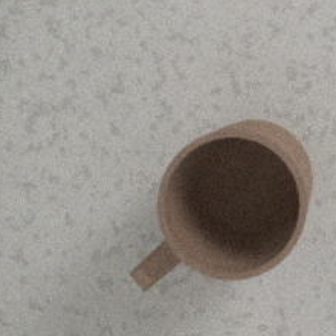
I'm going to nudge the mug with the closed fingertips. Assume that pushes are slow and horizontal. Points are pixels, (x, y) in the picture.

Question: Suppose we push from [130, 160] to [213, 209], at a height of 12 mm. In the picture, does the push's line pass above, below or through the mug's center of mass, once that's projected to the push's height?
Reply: Below it

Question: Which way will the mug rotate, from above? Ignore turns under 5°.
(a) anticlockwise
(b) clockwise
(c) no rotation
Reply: a
